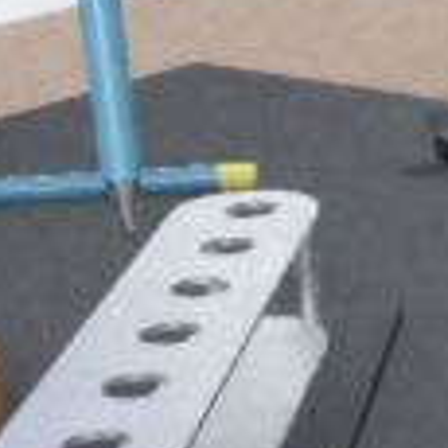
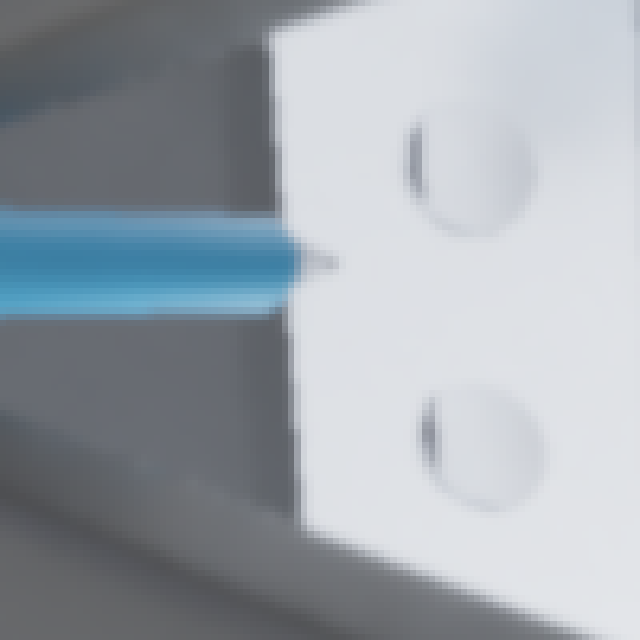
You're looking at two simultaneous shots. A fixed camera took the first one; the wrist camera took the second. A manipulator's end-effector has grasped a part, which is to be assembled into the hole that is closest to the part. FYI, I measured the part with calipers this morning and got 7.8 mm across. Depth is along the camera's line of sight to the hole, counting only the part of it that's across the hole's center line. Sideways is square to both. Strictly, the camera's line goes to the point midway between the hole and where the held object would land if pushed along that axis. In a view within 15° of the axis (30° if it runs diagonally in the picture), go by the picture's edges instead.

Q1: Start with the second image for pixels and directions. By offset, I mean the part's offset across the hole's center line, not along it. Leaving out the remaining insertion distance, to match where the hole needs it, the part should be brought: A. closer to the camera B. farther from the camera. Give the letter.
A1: A
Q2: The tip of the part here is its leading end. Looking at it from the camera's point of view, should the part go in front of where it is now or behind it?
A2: front
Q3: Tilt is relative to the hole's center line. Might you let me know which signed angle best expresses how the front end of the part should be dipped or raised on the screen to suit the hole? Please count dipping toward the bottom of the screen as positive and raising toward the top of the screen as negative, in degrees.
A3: -16°
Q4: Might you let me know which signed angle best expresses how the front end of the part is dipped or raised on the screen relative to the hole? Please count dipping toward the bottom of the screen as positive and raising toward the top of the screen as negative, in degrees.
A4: +16°
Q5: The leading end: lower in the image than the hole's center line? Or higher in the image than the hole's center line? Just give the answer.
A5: Lower
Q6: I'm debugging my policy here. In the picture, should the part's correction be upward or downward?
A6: Upward
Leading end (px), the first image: (131, 245)
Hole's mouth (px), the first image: (169, 333)
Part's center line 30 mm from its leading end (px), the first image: (109, 78)
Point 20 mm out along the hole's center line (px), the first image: (156, 232)
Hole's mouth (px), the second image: (467, 168)
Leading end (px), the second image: (335, 263)
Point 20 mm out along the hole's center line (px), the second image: (370, 224)
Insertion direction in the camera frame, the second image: [0.64, -0.27, 0.72]
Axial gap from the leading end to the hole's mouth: 18.8 mm
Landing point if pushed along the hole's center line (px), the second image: (426, 209)
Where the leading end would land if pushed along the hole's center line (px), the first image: (144, 340)
